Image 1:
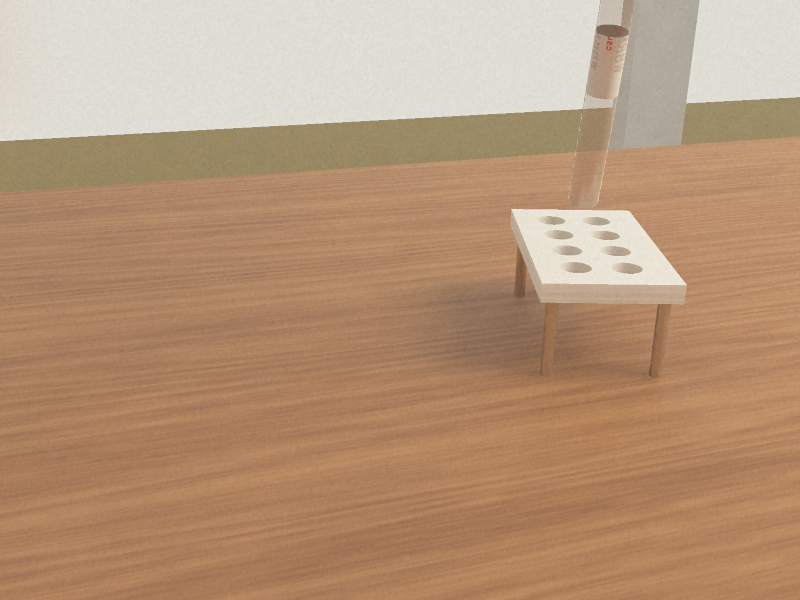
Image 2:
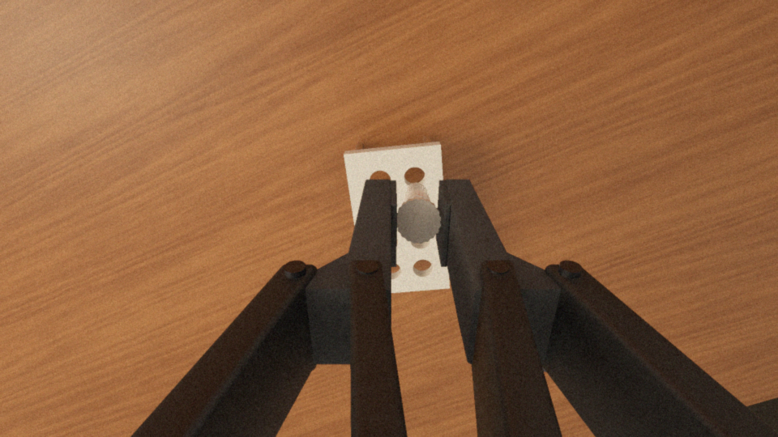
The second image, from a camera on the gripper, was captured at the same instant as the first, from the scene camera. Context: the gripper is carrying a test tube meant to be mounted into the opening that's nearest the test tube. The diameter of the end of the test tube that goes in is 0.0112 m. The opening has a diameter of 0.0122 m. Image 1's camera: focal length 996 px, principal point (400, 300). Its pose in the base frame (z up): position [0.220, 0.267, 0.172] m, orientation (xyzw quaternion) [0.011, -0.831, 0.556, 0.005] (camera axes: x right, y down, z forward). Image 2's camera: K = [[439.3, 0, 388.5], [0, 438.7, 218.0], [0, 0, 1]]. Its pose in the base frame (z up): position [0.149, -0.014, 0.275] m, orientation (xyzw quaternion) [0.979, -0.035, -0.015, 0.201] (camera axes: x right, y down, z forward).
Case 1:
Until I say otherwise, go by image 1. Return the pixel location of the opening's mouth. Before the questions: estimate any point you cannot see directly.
(575, 267)

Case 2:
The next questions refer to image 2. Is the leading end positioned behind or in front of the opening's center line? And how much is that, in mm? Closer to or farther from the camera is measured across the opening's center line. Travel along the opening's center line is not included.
0 mm

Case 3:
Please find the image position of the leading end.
(416, 193)

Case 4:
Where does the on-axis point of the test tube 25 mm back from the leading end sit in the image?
(416, 198)

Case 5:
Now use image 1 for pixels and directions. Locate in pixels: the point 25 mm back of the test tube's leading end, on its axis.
(593, 141)

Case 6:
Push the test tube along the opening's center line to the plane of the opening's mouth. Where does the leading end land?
(576, 267)

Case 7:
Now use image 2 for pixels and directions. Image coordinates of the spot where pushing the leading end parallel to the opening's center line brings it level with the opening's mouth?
(414, 177)

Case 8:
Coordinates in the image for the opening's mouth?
(414, 177)

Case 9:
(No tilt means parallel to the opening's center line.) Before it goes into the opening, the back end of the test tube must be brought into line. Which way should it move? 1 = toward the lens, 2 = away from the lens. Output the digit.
2

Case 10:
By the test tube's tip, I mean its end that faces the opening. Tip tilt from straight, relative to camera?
15° away from the camera.

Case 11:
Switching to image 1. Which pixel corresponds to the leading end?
(582, 201)

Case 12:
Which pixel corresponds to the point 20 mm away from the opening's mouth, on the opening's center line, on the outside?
(580, 217)
